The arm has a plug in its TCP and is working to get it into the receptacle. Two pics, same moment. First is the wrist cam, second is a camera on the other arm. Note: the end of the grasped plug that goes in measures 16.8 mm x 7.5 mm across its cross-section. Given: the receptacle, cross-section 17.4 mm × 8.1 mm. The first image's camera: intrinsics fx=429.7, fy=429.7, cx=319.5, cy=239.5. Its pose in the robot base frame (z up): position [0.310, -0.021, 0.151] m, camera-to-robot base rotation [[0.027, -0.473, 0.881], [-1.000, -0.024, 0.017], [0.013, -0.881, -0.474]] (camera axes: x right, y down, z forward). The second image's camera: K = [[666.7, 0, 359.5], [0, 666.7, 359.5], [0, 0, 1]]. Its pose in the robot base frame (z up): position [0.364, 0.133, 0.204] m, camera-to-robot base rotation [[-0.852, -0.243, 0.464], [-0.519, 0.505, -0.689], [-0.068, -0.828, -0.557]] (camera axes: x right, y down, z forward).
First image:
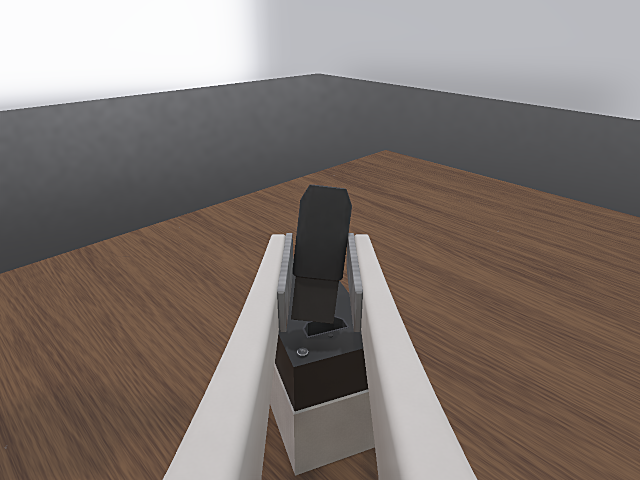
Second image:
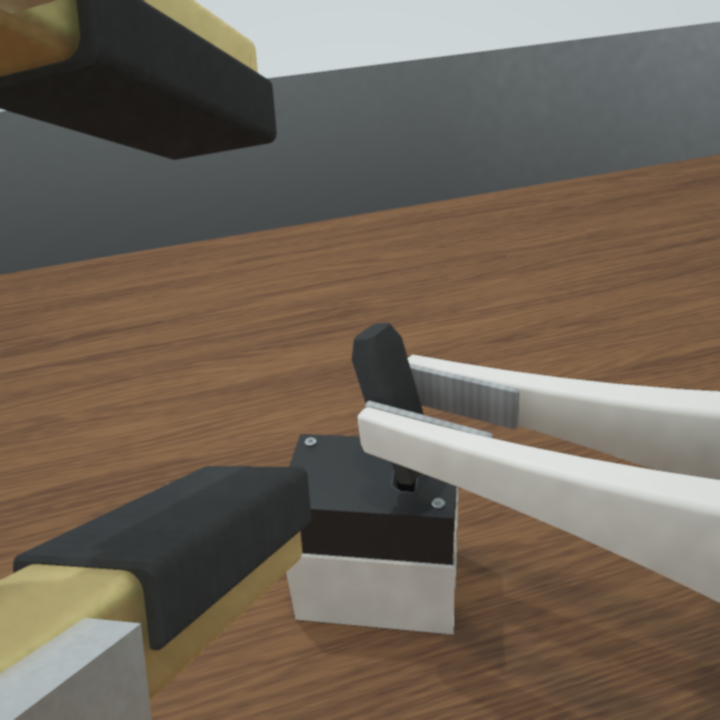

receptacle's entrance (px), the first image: (324, 325)
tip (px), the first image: (312, 318)
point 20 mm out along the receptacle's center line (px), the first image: (325, 286)
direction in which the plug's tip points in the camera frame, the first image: [-0.12, 0.98, 0.17]
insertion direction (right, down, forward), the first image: [-0.01, 0.88, 0.47]
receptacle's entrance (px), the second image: (405, 474)
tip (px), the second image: (413, 470)
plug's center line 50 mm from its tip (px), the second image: (374, 338)
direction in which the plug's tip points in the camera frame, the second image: [0.28, 0.91, 0.31]
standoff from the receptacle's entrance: 8.6 mm
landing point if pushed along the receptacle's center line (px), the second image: (414, 488)
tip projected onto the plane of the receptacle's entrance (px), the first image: (311, 335)

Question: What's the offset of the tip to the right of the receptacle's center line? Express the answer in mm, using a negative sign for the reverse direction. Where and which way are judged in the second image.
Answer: 3.0

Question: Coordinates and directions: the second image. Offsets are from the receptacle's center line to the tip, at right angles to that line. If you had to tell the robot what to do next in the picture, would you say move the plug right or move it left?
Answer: I'd say move it left.

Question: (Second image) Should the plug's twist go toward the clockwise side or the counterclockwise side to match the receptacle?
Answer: counterclockwise

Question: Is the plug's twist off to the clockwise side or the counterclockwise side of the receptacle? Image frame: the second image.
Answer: clockwise

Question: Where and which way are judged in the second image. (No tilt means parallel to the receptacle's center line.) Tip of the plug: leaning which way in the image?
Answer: Right

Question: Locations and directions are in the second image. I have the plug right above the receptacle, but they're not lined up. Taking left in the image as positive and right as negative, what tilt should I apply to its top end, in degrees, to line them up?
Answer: -13°

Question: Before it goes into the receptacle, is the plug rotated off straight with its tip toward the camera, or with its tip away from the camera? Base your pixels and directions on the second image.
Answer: It's rotated with its tip toward the camera.

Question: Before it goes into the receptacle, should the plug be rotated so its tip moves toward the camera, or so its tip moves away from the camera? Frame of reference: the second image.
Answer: It should be rotated so its tip moves away from the camera.

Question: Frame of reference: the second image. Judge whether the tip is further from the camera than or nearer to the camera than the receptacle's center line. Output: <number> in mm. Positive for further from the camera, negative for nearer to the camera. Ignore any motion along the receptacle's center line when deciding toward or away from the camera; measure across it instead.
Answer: -7.4

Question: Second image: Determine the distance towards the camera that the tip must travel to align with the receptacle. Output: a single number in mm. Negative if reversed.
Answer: -7.4

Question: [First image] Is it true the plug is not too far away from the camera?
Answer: Yes

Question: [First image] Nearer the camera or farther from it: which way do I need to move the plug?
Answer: Farther from it.
